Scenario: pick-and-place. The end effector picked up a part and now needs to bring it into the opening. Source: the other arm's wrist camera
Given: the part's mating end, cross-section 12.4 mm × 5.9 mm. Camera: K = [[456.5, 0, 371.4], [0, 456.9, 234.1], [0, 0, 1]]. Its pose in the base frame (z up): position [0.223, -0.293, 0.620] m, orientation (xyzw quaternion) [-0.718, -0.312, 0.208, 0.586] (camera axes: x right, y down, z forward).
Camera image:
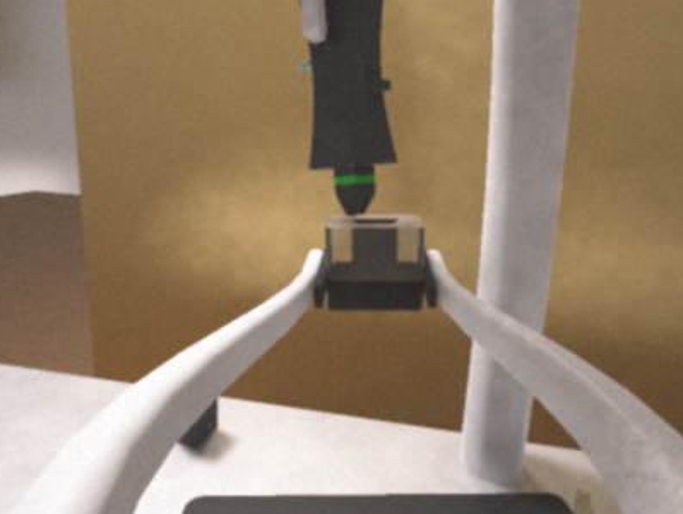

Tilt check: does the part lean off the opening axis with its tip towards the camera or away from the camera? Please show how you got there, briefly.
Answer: Tip at (354,215)
50 mm back along its center line: (343,35)
If it were straight, that would be at (352,28)
The difference has a component of 4.9 px away from the camera
At about 0.8 px/mm, that's 4.9 / 0.8 = 6.1 mm
Its tail end leans asin(6.1 / 50) = 7° that way, so its tip points towards the camera
Final answer: towards

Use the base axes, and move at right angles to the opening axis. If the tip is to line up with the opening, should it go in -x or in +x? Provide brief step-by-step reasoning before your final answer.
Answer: Move right ≈ 6.0 mm, along [0.71, 0.70, 0.07]
Move away from the camera ≈ -0.2 mm, along [-0.70, 0.71, -0.01]
x: 6.0 × 0.71 + -0.2 × -0.7 = 4.4 mm
Final answer: +x

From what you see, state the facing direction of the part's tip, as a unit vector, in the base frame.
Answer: [0.18, -0.01, -0.98]

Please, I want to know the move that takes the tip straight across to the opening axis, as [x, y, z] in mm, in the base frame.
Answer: [4.3, 4.1, 0.4]

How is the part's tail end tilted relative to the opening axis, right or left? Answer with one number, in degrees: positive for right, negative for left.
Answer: -3

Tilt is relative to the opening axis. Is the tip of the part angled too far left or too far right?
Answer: Too far right

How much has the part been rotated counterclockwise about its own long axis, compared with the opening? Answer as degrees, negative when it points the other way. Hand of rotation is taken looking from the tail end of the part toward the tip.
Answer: -43

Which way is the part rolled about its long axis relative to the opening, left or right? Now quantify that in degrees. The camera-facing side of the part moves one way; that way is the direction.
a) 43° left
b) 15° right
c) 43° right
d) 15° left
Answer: a
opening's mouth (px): (374,220)
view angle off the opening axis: 79°
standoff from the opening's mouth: 1.6 mm
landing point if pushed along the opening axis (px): (354,220)
